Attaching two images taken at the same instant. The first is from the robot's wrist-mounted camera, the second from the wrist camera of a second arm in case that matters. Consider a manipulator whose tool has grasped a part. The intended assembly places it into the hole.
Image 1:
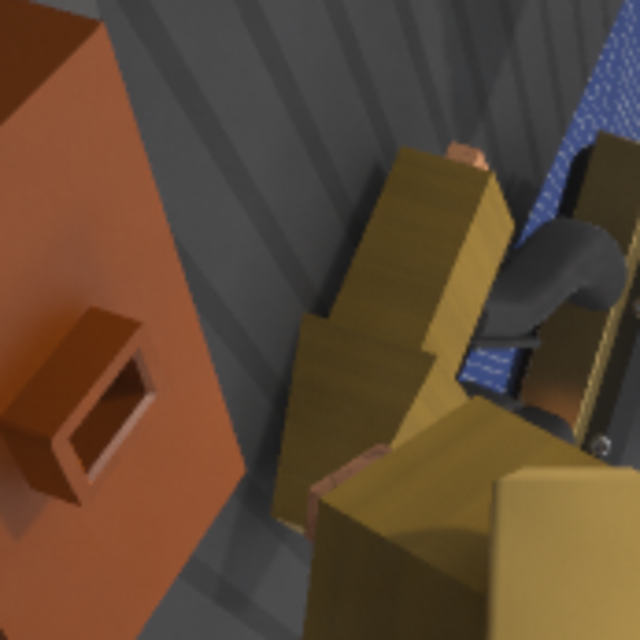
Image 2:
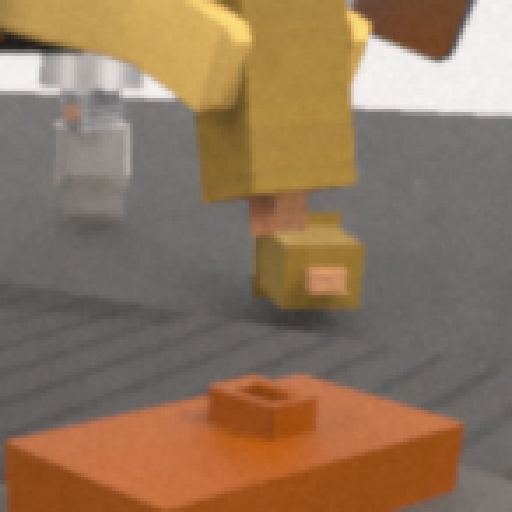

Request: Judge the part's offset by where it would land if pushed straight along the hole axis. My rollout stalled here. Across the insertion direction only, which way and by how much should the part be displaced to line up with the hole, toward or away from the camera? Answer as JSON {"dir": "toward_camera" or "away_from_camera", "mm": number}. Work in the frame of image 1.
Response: {"dir": "away_from_camera", "mm": 2}
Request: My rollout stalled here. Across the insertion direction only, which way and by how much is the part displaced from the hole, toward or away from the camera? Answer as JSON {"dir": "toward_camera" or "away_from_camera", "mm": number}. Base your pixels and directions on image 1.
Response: {"dir": "toward_camera", "mm": 2}
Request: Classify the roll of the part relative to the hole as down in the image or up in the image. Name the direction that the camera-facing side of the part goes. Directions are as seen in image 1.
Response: up
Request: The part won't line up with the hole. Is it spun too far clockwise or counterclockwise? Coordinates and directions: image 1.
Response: It's spun 21.7° too far clockwise.
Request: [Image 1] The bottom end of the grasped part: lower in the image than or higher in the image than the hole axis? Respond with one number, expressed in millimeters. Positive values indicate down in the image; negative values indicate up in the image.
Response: -1
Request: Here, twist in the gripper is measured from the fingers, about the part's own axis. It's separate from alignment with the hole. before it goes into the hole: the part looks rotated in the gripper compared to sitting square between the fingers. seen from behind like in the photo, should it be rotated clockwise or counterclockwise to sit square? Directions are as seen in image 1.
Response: counterclockwise
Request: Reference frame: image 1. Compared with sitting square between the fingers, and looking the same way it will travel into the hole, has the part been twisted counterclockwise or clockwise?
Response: clockwise
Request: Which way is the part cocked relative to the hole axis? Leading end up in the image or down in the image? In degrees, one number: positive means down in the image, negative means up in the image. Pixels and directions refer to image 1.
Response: -10.1
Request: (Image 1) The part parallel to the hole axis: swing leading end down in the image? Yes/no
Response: yes
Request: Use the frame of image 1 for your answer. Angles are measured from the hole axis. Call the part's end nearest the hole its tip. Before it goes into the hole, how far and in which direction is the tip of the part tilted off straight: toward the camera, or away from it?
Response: 7.1° away from the camera
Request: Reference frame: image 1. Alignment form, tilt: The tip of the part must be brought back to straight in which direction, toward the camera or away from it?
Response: The tip must be brought back 7.1° toward the camera.
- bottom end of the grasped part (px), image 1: (341, 488)
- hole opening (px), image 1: (114, 415)
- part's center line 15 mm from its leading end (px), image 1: (470, 563)
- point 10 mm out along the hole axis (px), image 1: (202, 446)
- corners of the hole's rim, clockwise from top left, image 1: (137, 354), (152, 394), (92, 476), (73, 438)
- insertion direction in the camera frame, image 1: [-0.93, -0.30, 0.20]
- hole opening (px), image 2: (263, 390)
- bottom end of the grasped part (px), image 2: (279, 233)
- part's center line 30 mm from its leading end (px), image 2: (265, 30)
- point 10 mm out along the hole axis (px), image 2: (266, 332)
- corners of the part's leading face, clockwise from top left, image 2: (252, 236), (276, 233), (306, 230), (281, 233)
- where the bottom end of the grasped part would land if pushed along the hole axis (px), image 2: (269, 388)
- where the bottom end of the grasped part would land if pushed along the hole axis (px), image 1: (106, 406)
